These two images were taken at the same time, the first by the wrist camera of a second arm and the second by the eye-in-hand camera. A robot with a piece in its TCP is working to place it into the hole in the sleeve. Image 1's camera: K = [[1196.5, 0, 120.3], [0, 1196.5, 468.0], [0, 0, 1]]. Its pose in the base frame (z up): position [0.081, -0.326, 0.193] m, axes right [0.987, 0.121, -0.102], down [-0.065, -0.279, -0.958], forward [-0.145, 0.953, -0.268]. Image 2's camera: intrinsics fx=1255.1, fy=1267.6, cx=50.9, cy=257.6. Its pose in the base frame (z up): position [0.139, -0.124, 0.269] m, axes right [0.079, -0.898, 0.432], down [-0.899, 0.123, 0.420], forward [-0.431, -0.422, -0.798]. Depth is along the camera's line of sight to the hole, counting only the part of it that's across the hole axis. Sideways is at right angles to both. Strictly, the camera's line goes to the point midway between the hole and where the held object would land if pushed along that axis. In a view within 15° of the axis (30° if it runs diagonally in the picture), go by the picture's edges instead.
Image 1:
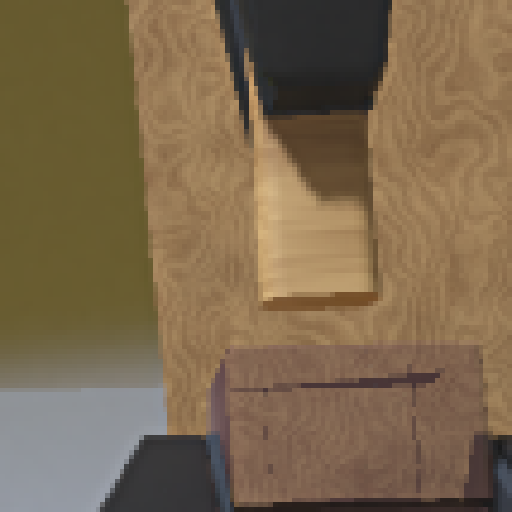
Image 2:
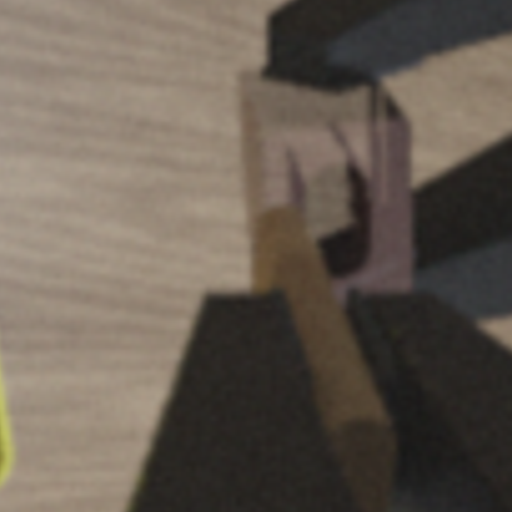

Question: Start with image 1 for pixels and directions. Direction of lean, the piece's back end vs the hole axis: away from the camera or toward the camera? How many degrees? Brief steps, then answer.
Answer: Tip at [320, 302]
20 mm back along its center line: [308, 122]
If it were straight, that would be at [308, 122]
The difference has a component of 0.3 px toward the camera
At about 4.32 px/mm, that's 0.3 / 4.32 = 0.1 mm
Its back end leans asin(0.1 / 20) = 0° that way
Answer: 0 degrees
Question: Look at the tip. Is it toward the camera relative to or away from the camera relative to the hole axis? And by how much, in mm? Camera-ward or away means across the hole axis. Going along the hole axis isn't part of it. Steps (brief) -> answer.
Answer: Image 1: tip at [320, 302], hole at [336, 367]
Image 2: tip at [277, 258], hole at [338, 222]
Let g be the gap along the axis, d the offset away from image 1's camera, and s the offset to the right in image 1
s ≈ -1.0 mm
In image 1 it looks 6.8 mm out along the axis: 0.97 g - 0.26 d = 6.8
In image 2 it looks -7.2 mm across the axis (right is positive): -0.83 d + 0.56 s = -7.2
Solving: g = 9.2 mm, d = 8.0 mm
Answer: Away, 8.0 mm
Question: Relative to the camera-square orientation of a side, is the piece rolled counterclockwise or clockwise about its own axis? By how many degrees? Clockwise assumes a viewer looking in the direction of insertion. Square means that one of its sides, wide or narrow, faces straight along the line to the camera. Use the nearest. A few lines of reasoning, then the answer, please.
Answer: Across its tip, its midline runs from [261, 305] to [380, 298]
Square to the camera, that would run from [261, 307] to [381, 296]
So it's rolled about 7° counterclockwise
Answer: Counterclockwise, 7 degrees
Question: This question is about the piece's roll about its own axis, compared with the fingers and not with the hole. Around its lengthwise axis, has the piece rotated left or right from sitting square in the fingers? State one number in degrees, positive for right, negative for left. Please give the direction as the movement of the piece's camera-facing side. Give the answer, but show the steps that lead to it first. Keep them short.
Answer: Across its tip, its midline runs from [261, 305] to [380, 298]
Square in the fingers, that would run from [261, 305] to [380, 298]
So it's rolled about 0°
Answer: 0
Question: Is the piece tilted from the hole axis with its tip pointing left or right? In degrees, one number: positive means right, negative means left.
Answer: 0
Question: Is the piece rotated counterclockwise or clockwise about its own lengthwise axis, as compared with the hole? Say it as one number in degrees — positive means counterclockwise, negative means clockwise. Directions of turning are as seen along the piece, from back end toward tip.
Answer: -6
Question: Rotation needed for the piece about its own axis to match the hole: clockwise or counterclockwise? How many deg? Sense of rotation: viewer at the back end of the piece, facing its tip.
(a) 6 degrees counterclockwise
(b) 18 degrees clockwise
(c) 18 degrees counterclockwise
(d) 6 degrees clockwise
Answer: a
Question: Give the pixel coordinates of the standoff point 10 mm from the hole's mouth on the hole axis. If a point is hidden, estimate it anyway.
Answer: [328, 267]
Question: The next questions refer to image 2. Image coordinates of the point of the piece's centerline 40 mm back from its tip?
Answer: [355, 485]
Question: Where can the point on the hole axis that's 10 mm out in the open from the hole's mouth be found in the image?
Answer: [356, 261]
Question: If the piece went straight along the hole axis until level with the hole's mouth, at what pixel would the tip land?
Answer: [265, 222]
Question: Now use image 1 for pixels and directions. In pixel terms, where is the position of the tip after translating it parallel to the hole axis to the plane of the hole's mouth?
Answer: [327, 388]
